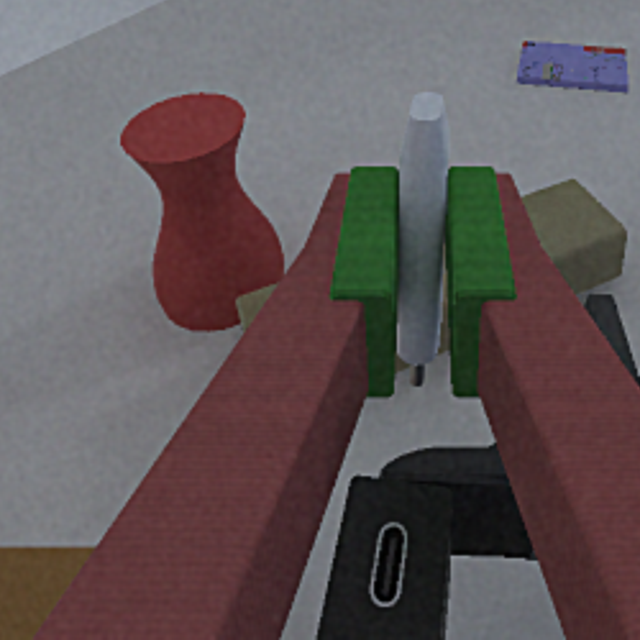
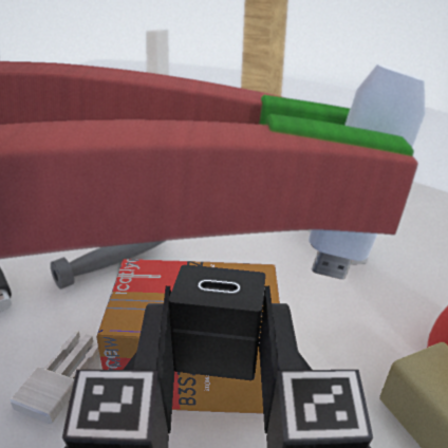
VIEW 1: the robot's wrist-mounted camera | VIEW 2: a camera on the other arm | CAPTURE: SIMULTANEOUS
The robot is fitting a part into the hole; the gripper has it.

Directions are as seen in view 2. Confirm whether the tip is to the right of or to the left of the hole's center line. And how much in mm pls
right, 24.9 mm
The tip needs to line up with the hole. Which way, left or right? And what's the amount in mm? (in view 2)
left, 24.9 mm
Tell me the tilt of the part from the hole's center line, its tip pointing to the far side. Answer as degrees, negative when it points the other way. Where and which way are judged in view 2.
0.8
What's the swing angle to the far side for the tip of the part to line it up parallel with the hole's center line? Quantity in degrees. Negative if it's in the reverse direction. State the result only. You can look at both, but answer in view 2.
-0.8
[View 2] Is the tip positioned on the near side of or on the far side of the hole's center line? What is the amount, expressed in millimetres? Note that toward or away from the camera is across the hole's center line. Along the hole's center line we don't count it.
near side, 0.5 mm
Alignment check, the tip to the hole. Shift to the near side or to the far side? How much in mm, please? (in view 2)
far side, 0.5 mm
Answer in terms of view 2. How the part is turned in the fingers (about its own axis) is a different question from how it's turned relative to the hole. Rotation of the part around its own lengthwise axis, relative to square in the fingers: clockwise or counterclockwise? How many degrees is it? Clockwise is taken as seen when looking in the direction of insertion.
clockwise, 5.9 degrees
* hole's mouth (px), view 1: (389, 563)
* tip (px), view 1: (418, 367)
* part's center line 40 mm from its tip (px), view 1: (425, 152)
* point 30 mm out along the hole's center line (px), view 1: (380, 435)
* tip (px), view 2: (328, 274)
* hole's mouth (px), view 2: (219, 286)
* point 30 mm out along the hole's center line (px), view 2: (221, 168)
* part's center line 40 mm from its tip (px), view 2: (389, 108)
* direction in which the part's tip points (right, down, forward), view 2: [-0.17, 0.73, 0.66]
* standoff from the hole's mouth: 7.2 mm
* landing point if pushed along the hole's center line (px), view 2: (323, 299)
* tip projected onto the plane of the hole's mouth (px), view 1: (419, 394)
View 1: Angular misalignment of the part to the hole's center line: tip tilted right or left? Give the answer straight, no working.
left
